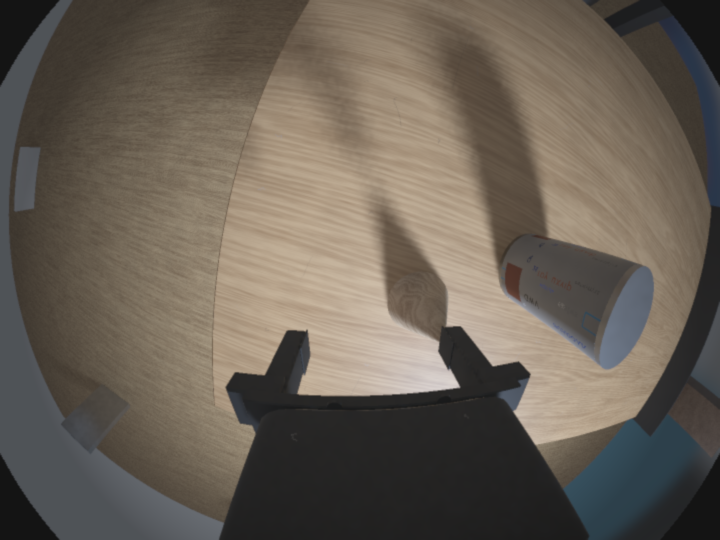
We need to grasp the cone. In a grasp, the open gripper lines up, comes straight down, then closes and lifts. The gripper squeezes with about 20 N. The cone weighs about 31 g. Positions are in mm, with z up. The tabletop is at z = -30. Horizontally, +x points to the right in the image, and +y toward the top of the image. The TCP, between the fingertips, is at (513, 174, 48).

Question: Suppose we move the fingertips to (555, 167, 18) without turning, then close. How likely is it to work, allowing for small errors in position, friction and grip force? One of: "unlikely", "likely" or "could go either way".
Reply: likely
